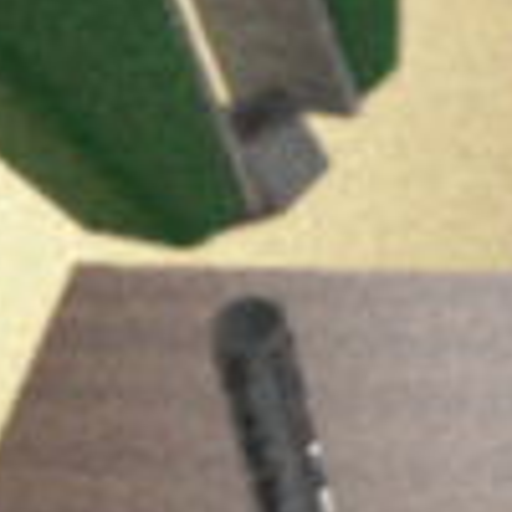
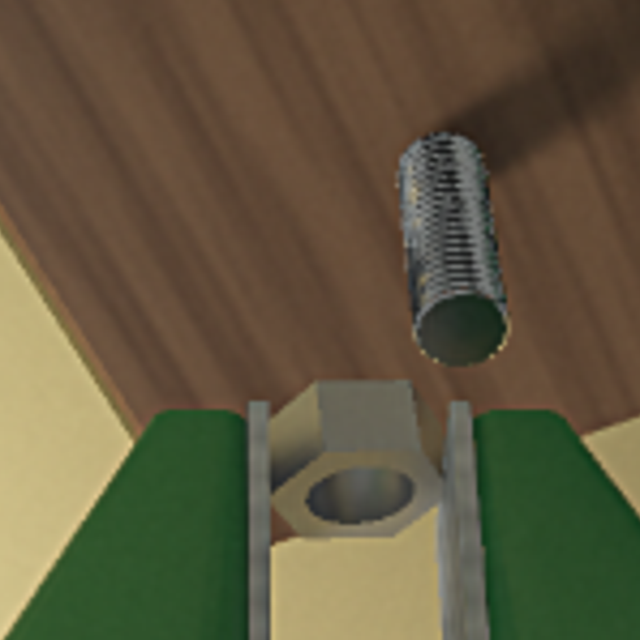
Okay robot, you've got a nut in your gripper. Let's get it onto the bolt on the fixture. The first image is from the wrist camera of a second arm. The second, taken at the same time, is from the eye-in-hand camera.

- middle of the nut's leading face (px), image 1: (267, 188)
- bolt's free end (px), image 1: (247, 323)
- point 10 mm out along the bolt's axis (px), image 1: (221, 213)
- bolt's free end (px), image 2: (461, 331)
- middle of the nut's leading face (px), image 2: (350, 423)
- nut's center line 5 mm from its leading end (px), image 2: (360, 494)
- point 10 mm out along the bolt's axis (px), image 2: (474, 430)
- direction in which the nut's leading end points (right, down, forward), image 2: [-0.10, -0.86, 0.50]
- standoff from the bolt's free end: 6 mm
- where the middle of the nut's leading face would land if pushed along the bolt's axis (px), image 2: (346, 362)
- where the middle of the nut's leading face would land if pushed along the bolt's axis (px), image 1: (282, 256)

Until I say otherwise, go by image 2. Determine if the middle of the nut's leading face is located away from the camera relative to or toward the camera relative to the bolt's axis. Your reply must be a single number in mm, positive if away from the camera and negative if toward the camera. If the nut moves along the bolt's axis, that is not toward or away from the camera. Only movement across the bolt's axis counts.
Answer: 1

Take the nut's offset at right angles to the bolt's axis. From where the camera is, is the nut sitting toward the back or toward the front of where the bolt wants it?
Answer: back

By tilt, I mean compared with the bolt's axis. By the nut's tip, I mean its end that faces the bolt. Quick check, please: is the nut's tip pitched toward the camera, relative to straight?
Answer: Yes

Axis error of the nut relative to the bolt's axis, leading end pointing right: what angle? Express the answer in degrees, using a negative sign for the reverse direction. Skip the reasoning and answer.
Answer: -3.1

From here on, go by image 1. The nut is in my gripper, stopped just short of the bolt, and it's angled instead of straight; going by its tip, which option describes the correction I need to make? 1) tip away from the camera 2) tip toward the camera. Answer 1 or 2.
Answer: 1

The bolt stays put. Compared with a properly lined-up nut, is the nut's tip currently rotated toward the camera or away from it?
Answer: The tip is rotated 10.3° toward the camera.
